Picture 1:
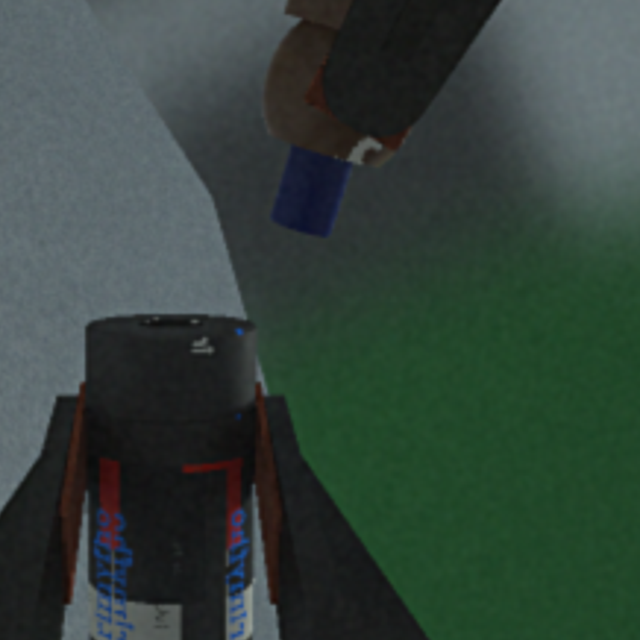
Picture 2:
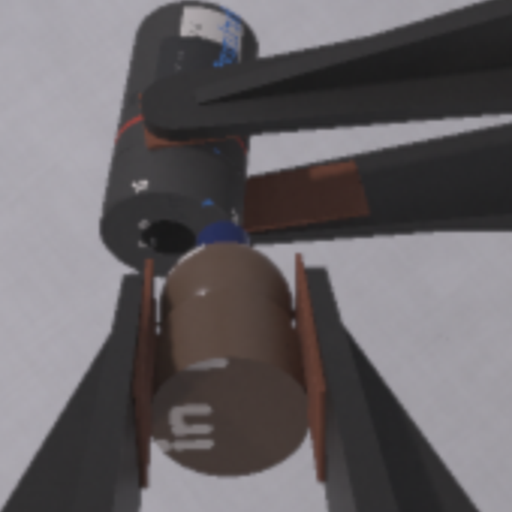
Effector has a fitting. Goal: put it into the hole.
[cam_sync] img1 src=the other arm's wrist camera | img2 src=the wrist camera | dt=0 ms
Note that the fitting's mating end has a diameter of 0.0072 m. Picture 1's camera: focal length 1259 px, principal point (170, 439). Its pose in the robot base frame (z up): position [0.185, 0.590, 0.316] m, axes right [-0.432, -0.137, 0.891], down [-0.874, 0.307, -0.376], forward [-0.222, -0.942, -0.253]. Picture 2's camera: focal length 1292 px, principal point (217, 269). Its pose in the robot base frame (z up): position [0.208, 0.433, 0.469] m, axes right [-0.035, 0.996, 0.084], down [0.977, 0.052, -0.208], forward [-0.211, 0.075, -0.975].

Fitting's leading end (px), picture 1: (299, 227)
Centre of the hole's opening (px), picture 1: (170, 323)
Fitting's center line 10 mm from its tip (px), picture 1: (326, 140)
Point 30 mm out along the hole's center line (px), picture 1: (170, 69)
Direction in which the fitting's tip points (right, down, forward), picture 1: [-0.27, 0.91, 0.32]
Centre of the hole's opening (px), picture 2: (168, 237)
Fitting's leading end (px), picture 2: (223, 242)
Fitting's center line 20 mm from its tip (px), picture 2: (227, 337)
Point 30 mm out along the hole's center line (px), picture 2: (143, 410)
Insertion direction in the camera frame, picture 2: [0.09, -0.79, 0.61]
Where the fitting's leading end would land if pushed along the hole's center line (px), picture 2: (231, 174)
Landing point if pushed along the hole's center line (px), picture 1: (297, 334)
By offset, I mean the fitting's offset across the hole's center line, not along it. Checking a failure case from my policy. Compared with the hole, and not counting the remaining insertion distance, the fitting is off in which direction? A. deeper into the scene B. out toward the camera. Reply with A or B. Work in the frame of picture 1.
B
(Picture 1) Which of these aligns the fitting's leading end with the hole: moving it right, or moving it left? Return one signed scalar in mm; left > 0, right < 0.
+15.0
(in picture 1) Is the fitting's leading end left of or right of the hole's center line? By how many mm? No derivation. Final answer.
15.0 mm right
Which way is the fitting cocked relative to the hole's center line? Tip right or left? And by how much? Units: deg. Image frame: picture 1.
16° left
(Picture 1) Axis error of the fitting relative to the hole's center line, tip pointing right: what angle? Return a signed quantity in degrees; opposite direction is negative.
-16
